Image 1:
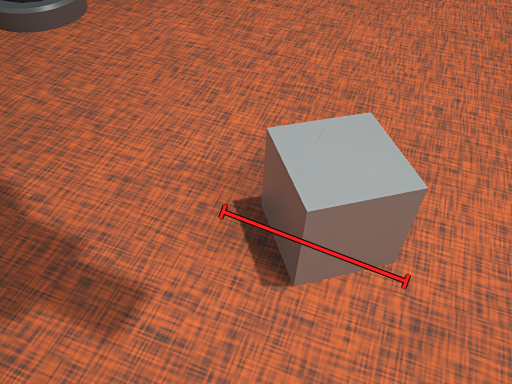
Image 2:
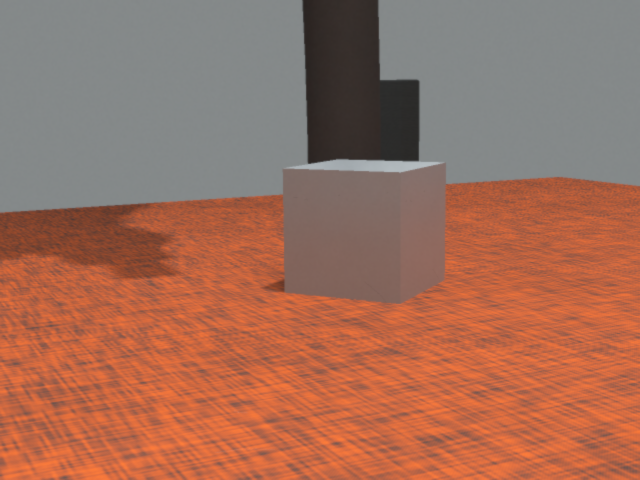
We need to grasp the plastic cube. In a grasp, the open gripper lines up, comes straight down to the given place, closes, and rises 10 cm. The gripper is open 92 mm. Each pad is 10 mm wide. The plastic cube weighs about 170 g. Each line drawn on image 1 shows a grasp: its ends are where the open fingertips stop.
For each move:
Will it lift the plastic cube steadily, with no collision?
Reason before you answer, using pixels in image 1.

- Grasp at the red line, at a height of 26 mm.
Open fingertips: (223, 211) and (406, 281)
Way in: clear.
The fingers overlap it by 31 mm from their tips.
They meet a corner or a slope.
That's too steep for friction to hold.
Answer: No
